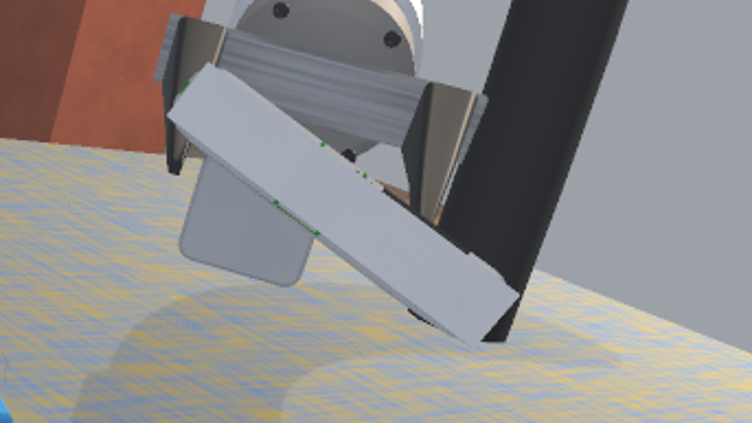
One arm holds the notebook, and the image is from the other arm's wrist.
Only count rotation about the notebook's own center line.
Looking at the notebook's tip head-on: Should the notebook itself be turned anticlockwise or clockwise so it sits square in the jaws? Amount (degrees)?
21 degrees anticlockwise
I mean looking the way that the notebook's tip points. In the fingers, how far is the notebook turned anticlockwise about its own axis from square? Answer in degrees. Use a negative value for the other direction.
21
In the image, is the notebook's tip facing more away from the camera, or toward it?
Toward
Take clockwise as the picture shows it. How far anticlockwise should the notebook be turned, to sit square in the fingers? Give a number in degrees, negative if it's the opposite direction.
21
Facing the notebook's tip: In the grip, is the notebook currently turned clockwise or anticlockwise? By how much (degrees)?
21 degrees clockwise
